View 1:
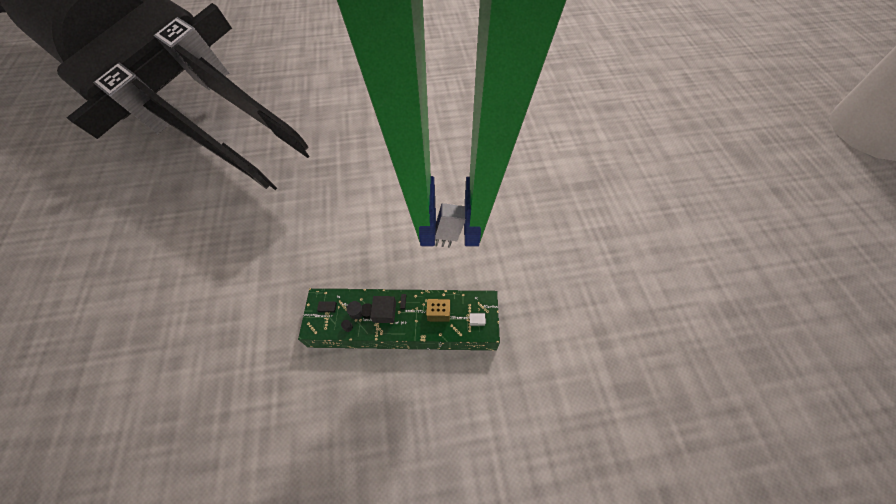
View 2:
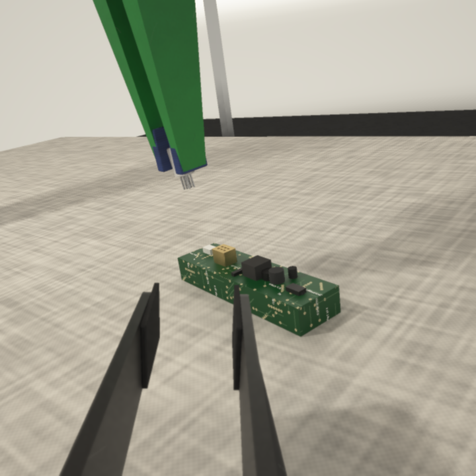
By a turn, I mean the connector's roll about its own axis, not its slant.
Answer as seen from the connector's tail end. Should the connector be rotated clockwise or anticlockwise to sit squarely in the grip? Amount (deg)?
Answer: 0°
